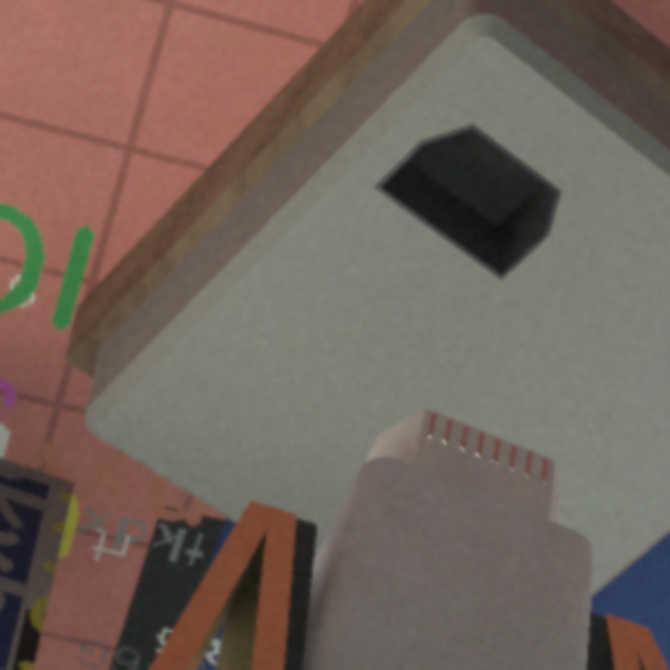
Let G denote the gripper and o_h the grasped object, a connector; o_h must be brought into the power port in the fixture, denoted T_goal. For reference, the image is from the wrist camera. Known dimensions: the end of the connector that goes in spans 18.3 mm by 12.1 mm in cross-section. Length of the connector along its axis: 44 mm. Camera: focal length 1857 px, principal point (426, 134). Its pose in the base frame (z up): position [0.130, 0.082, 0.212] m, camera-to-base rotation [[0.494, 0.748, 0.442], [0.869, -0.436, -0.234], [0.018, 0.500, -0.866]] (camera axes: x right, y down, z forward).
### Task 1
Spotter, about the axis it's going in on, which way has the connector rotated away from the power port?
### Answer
Counterclockwise
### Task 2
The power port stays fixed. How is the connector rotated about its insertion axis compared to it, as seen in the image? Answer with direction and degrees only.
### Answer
counterclockwise 19.3 degrees
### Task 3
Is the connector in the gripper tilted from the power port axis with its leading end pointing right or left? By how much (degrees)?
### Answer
Right, 7.9°
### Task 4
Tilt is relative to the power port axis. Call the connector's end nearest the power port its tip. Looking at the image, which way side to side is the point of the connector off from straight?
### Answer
Right
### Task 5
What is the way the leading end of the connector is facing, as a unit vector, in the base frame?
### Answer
[0.11, 0.10, -0.99]
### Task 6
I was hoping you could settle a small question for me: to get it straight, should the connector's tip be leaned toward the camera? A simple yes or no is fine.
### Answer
Yes
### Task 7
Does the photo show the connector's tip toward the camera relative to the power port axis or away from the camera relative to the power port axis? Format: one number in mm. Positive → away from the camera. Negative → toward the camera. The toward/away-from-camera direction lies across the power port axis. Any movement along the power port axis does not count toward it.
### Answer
-2
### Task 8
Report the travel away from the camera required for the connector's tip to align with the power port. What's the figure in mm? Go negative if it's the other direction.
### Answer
2
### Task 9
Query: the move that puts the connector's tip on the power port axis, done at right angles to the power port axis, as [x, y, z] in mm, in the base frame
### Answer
[3.3, 2.0, 0.0]
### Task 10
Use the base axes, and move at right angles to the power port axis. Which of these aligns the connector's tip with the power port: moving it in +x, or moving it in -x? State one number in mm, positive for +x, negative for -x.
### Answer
3
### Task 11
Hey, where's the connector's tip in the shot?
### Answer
(465, 480)
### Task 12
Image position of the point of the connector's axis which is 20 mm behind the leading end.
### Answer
(440, 629)
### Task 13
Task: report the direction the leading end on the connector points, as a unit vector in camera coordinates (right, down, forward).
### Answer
[0.12, -0.45, 0.88]
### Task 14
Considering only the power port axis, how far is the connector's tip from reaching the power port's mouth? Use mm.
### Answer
52 mm
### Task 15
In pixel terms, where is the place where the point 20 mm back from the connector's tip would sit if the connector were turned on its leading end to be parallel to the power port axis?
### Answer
(474, 639)
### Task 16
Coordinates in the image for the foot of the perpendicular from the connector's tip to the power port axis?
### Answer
(501, 495)
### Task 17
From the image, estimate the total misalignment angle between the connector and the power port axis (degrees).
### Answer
8.6°
